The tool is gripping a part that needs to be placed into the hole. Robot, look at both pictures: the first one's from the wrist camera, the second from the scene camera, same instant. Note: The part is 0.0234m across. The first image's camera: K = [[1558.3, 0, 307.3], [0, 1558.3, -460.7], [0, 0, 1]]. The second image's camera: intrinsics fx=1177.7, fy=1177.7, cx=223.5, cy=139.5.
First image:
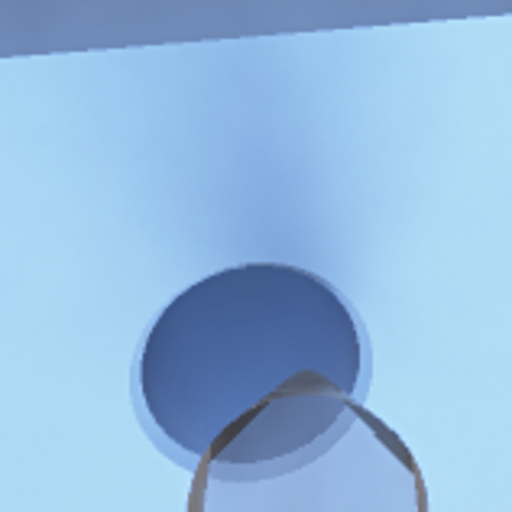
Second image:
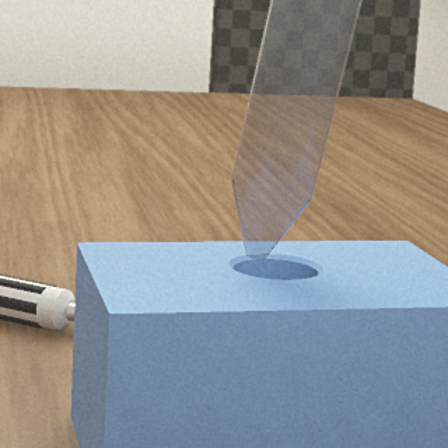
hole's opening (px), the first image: (252, 373)
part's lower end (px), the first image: (307, 396)
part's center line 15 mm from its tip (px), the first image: (307, 479)
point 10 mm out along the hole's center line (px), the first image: (260, 440)
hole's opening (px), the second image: (275, 266)
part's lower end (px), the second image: (255, 255)
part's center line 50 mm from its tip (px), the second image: (295, 89)
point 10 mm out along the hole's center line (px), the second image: (278, 232)
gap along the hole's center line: 2.9 mm
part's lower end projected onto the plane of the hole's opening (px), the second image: (255, 265)
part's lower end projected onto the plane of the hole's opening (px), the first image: (304, 377)
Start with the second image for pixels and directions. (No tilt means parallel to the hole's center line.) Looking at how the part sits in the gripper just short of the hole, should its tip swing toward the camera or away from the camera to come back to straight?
Its tip should swing 7.8° toward the camera.
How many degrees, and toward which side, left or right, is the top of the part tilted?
9.2 degrees, right
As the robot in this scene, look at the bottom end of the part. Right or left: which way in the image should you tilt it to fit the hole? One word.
right
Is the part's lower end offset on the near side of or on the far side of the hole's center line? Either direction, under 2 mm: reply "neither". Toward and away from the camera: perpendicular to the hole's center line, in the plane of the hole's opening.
neither
